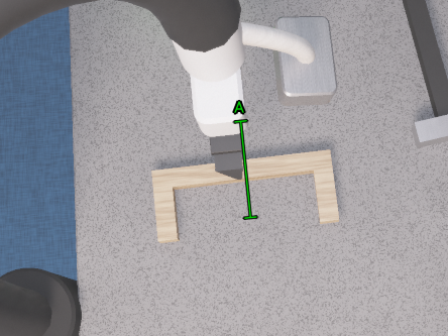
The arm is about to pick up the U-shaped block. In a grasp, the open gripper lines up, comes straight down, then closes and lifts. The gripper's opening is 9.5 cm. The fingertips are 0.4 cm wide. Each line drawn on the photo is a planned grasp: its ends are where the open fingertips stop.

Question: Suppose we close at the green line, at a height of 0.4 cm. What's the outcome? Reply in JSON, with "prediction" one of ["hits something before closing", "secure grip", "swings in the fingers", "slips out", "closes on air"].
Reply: {"prediction": "secure grip"}
